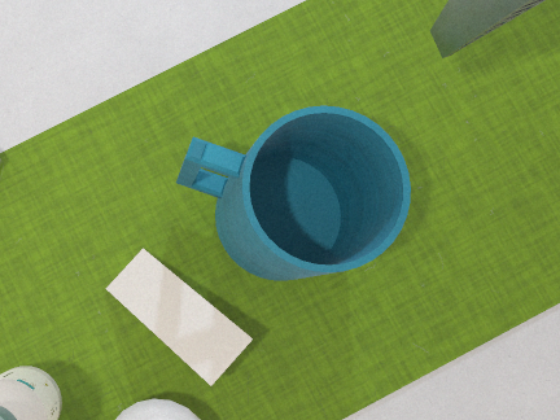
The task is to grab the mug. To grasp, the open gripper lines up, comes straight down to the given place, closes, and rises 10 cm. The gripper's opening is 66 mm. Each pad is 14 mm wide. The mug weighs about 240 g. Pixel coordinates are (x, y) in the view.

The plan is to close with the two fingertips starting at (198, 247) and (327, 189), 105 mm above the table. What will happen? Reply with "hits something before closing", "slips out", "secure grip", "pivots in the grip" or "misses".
misses
